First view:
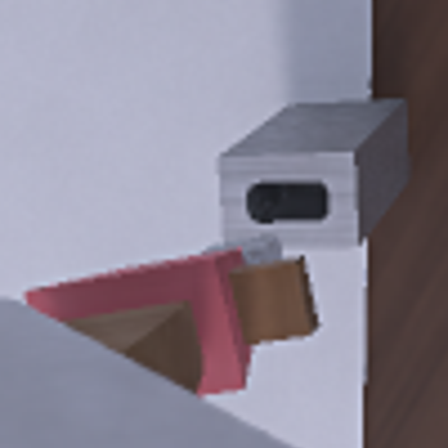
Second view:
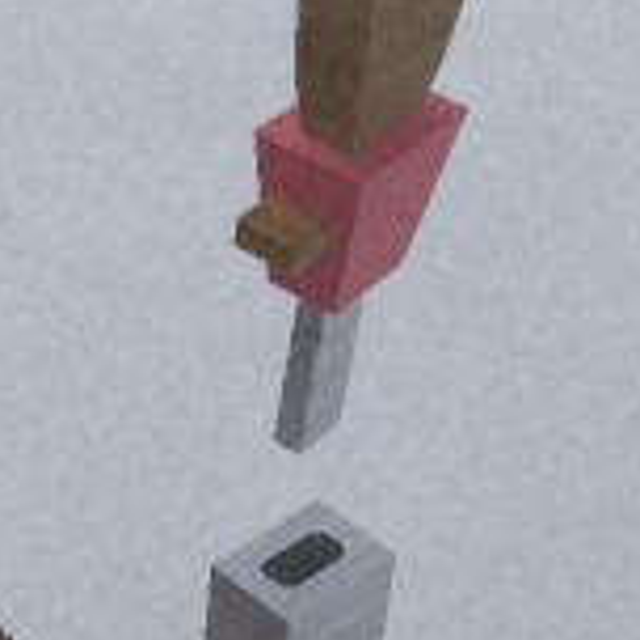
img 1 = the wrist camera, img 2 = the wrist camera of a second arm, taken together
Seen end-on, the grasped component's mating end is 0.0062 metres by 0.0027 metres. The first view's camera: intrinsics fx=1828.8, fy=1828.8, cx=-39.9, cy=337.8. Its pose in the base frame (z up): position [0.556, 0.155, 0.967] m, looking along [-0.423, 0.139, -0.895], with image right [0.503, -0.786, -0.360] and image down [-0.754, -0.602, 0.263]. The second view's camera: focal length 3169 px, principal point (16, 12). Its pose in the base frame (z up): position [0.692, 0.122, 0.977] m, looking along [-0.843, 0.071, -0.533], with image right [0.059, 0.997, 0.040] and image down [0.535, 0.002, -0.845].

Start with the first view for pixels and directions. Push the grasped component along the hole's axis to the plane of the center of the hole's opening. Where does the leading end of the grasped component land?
(272, 228)
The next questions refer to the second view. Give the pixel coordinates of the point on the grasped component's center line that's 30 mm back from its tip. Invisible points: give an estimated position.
(367, 89)
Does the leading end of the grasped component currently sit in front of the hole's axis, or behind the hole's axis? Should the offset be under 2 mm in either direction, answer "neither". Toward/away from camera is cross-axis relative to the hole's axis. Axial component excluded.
behind
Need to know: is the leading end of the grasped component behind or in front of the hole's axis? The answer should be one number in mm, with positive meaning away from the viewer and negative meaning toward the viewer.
2.5
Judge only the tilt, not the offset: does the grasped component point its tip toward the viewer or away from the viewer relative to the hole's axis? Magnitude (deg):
toward, 2°
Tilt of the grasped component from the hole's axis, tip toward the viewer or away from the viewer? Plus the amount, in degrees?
toward, 2°
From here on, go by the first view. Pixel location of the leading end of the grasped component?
(246, 255)
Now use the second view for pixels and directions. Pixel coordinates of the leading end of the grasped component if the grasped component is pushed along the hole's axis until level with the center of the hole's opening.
(295, 535)
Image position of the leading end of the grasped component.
(307, 430)
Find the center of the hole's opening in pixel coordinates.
(303, 559)
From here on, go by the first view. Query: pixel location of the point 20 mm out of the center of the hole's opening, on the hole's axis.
(235, 253)
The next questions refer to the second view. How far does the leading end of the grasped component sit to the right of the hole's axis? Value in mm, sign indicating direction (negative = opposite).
-0.9
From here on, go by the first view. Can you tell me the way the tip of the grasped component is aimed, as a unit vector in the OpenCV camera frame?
[0.42, -0.25, 0.87]
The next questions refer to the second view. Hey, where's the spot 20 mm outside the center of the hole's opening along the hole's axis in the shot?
(328, 350)
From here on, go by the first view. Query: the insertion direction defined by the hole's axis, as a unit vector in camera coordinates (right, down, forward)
[0.36, -0.26, 0.90]
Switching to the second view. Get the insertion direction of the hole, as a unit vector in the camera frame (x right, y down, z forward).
[-0.04, 0.84, 0.53]
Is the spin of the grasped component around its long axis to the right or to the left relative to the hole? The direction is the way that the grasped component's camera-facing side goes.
right
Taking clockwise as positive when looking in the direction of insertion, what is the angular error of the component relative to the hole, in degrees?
-9°
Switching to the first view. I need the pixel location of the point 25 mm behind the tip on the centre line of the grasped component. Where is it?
(144, 330)
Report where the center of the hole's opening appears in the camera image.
(287, 202)
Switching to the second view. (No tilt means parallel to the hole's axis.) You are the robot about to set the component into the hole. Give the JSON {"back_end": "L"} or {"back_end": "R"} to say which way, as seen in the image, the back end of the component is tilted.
{"back_end": "R"}
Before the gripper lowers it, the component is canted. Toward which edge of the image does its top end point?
Right
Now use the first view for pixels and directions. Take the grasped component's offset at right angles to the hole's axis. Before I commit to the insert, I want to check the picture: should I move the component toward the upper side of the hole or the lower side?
Move it toward the upper side in the picture.
